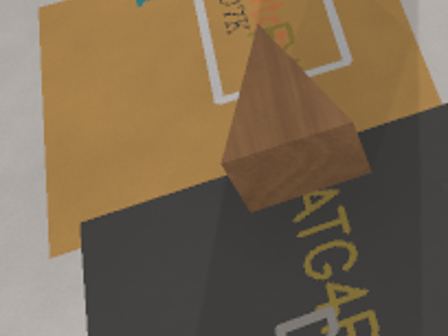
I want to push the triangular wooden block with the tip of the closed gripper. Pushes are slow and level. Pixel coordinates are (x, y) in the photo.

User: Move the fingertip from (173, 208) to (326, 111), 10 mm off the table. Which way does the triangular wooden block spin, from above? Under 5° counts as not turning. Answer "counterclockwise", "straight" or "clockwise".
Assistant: counterclockwise
